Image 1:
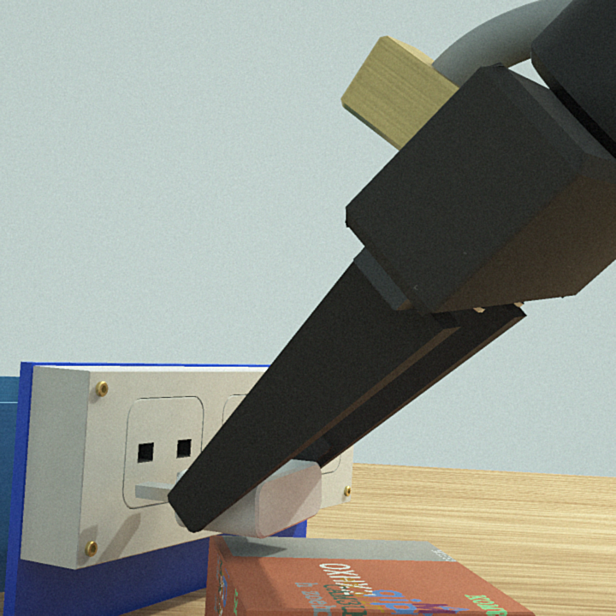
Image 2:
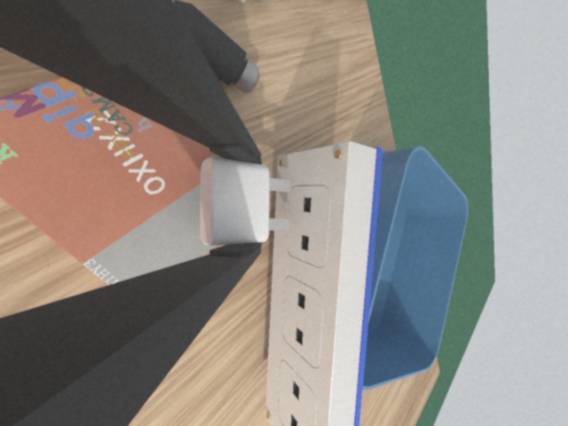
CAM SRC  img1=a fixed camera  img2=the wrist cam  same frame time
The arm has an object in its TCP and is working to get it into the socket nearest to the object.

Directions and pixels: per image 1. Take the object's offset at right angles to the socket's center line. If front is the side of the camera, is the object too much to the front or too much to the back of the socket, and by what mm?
Too much to the front, 9 mm.

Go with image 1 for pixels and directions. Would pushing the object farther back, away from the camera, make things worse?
No

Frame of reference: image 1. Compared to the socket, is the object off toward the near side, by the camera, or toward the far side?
Toward the near side, 9 mm.

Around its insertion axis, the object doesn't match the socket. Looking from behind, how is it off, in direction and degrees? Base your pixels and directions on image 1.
Counter-clockwise by 5°

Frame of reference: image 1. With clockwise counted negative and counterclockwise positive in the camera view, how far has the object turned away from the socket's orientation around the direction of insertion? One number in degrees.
+5°

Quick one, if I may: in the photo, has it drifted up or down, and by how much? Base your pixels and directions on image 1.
Down, 10 mm
